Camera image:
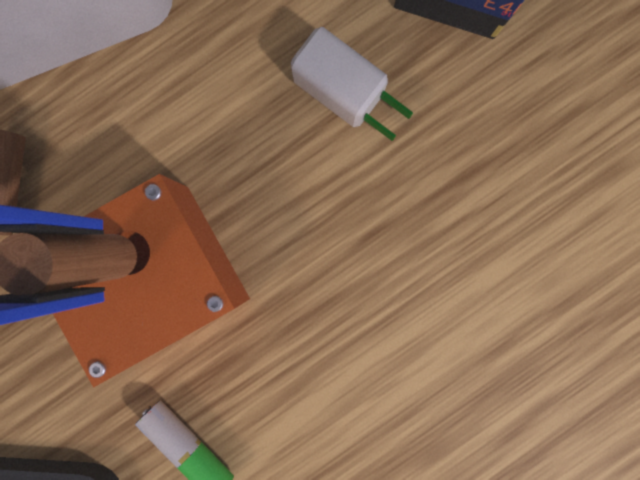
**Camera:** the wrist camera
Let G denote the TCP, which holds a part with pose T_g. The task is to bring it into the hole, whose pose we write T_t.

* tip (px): (114, 256)
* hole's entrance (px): (128, 252)
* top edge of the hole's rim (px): (127, 230)
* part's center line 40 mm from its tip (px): (40, 263)
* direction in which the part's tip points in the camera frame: [0.04, -0.03, 1.00]
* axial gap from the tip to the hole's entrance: 6.7 mm
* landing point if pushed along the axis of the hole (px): (123, 256)
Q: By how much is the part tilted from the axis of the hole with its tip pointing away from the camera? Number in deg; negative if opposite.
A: -2
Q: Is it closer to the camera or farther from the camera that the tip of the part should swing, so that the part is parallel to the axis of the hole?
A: farther
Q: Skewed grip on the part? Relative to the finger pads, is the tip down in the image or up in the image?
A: up
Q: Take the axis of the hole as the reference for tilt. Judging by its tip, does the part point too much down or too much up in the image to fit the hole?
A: up
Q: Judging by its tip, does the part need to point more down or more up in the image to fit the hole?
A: down
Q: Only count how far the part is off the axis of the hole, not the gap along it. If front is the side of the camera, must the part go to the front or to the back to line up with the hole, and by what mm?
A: To the front, 1.8 mm.
